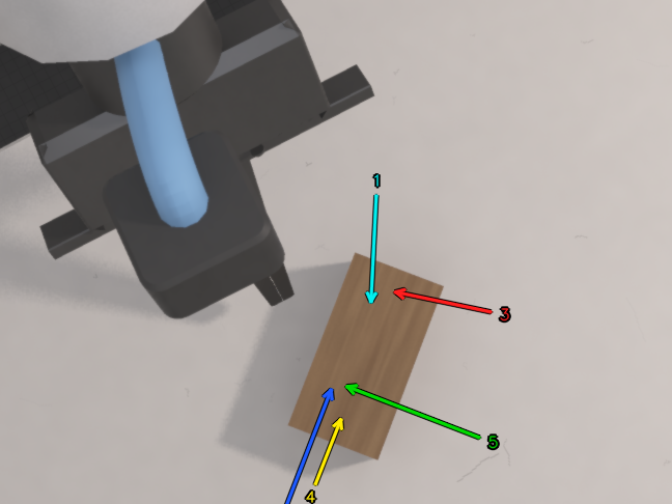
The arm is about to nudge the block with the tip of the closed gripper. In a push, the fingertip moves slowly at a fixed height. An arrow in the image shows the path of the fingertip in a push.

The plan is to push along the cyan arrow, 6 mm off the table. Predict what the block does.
It slides along with almost no turn.
